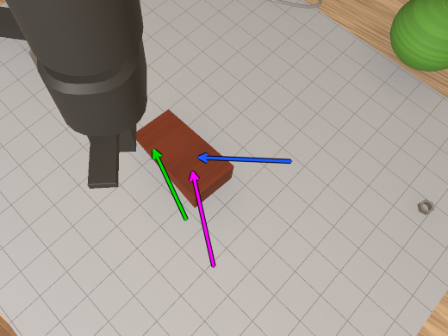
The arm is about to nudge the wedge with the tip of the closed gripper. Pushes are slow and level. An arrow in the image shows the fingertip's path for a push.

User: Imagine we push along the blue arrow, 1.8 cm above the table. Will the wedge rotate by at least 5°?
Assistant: Yes
